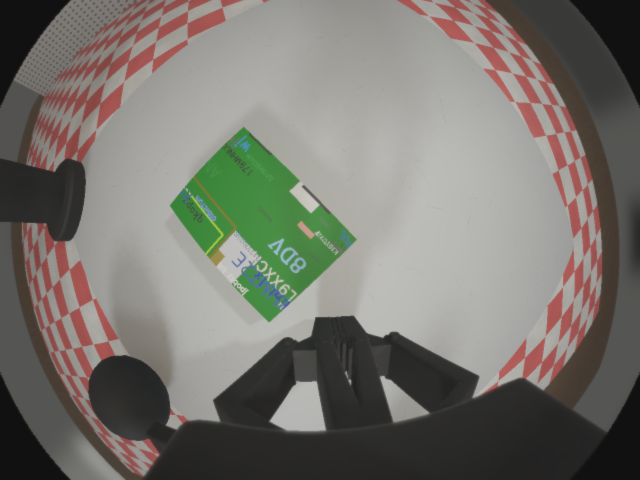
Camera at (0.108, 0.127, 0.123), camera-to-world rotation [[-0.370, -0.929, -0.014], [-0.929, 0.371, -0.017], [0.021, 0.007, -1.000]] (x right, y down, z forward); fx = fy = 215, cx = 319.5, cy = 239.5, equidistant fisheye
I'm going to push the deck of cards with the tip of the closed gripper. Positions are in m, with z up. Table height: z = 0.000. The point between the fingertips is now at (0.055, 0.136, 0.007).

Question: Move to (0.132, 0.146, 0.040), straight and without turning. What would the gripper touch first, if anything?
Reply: The deck of cards
